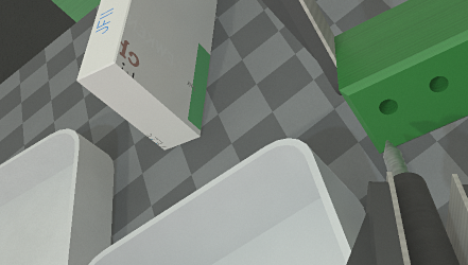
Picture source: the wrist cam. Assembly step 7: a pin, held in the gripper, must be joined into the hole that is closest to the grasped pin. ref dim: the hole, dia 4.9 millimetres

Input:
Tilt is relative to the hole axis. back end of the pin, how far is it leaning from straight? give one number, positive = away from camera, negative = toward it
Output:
-6.1°
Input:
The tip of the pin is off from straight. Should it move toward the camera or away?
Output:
toward
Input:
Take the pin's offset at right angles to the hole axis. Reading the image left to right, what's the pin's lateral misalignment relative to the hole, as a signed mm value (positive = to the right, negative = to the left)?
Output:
-2 mm
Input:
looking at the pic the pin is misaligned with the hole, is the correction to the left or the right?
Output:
to the right
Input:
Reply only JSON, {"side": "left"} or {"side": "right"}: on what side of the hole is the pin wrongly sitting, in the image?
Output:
{"side": "left"}
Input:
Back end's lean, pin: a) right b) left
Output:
a
